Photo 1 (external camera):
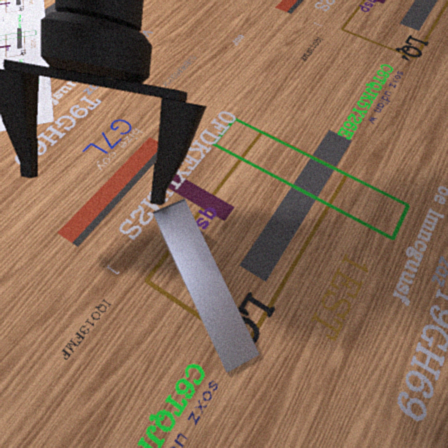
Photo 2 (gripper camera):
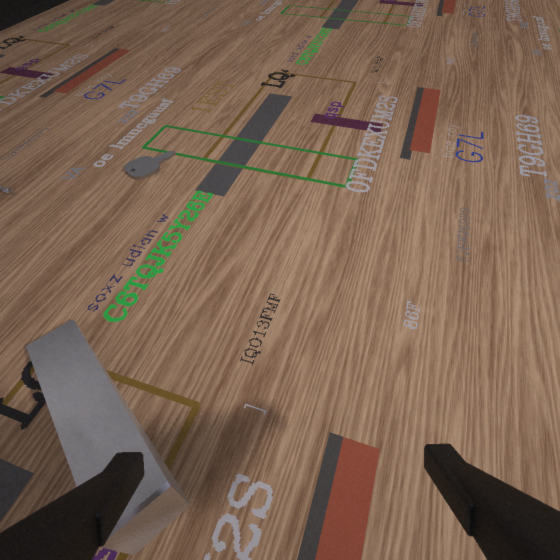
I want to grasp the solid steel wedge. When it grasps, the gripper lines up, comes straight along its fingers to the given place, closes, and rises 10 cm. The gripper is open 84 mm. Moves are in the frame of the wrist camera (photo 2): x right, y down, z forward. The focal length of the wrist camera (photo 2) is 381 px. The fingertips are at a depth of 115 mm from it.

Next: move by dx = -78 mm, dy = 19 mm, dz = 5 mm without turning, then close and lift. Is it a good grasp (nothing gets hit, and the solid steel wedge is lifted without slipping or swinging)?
No.

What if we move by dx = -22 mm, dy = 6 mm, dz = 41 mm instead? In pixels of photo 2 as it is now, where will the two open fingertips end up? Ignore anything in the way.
(126, 430) and (331, 424)

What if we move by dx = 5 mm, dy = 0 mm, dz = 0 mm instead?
(161, 464) and (440, 456)

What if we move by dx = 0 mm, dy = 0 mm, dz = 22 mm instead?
(165, 434) and (400, 428)

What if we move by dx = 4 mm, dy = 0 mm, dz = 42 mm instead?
(191, 414) and (395, 409)
